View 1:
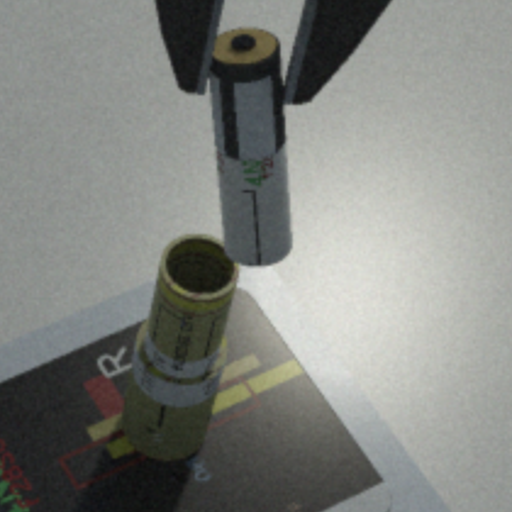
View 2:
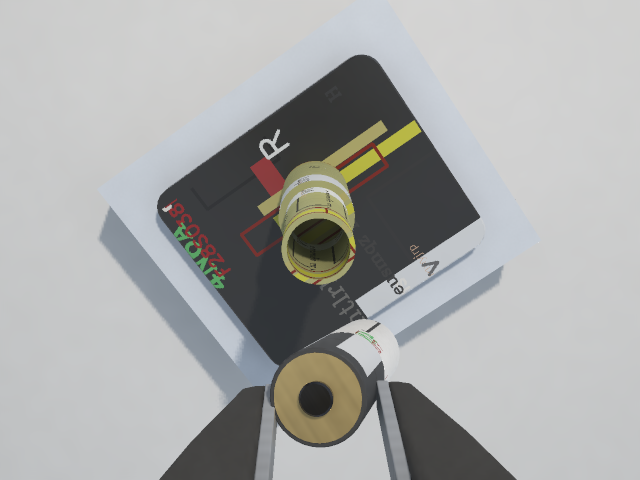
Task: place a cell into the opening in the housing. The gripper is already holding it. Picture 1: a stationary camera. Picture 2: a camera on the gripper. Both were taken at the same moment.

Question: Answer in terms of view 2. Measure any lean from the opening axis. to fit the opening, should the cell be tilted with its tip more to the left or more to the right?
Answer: left

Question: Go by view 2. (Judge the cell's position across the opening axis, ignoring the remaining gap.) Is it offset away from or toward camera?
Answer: Away

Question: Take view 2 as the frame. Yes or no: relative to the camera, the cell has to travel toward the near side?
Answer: Yes

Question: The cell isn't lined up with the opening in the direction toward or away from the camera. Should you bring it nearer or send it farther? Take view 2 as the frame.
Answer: Nearer

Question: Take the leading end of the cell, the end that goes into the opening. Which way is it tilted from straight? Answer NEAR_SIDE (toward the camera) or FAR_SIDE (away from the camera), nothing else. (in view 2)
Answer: FAR_SIDE

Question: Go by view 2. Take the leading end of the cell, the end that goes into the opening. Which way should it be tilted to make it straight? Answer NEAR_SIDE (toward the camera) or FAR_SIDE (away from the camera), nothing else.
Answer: NEAR_SIDE

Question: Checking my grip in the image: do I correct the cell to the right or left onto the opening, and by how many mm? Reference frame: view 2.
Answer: Left, 7 mm

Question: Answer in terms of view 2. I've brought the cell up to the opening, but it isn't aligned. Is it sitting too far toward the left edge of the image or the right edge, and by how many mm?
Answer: The right edge, 7 mm

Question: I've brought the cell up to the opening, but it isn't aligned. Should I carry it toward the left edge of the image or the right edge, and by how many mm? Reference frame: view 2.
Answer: The left edge, 7 mm
